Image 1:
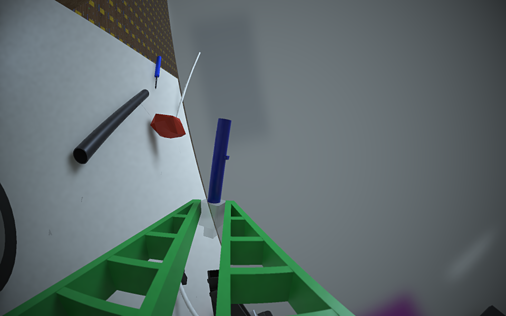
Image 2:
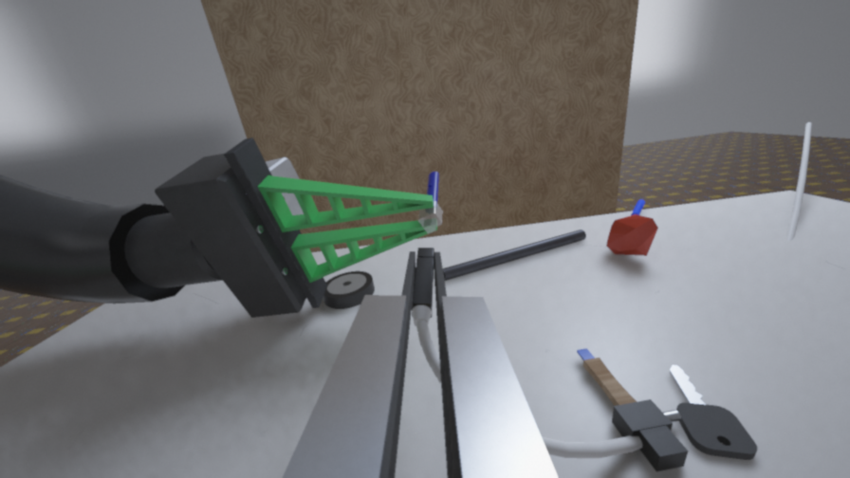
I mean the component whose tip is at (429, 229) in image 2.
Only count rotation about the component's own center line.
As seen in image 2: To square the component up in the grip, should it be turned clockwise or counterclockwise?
Clockwise
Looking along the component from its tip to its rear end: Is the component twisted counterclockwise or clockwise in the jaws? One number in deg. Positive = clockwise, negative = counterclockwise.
-21
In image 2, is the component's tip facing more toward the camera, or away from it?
Toward
